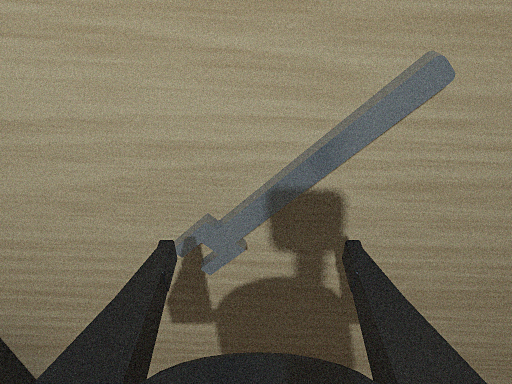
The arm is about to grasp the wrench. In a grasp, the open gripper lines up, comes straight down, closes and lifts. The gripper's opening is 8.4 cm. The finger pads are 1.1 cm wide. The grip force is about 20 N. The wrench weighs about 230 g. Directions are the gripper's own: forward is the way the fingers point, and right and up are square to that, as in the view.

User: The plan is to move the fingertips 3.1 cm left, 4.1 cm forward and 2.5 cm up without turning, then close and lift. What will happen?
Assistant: A finger hits the wrench on the way in.

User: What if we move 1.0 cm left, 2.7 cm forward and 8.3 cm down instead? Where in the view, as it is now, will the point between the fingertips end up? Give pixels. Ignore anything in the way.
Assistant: [245, 305]

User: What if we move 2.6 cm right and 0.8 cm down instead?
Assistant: [309, 261]

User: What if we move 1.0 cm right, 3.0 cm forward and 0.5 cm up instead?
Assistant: [277, 204]

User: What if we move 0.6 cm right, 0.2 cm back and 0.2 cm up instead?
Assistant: [270, 250]

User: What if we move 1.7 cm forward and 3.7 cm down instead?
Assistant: [259, 273]
